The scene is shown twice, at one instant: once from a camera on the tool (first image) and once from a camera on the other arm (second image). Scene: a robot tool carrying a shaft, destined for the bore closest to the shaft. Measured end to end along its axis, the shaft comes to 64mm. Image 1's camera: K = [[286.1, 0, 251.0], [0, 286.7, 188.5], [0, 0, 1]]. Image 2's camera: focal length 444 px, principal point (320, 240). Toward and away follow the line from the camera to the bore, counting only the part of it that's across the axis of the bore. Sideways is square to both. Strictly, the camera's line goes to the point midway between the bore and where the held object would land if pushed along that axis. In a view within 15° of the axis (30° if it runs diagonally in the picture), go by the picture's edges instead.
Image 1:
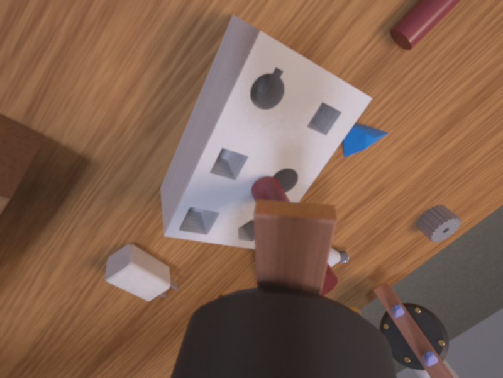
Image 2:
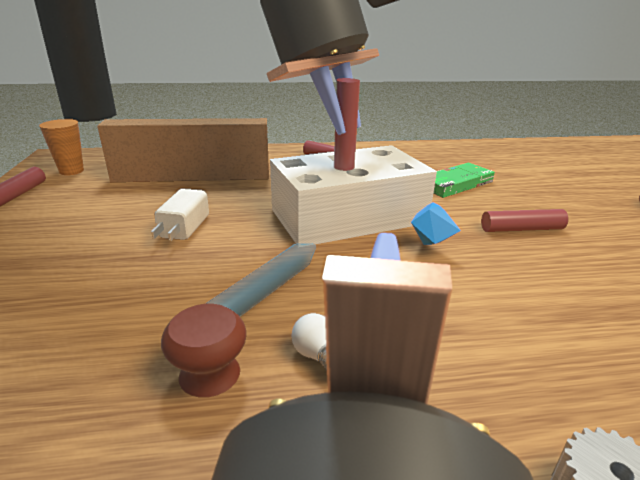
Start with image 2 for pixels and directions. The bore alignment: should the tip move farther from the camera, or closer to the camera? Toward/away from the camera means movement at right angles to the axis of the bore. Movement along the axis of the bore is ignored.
Closer
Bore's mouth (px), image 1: (284, 181)
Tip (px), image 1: (265, 188)
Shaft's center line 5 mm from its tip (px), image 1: (268, 194)
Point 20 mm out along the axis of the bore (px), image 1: (298, 203)
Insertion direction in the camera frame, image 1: [-0.28, -0.60, 0.75]
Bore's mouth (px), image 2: (357, 172)
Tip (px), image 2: (344, 167)
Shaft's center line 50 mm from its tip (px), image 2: (347, 100)
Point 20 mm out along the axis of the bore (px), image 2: (359, 146)
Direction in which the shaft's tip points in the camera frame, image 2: [-0.02, 0.87, 0.49]
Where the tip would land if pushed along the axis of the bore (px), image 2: (344, 169)
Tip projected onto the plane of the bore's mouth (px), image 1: (264, 186)
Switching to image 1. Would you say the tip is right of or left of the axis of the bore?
Left
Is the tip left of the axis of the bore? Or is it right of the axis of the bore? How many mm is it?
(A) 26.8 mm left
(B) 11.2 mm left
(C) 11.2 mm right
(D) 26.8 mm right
B
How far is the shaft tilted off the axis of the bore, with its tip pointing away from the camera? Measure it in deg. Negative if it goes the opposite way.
0
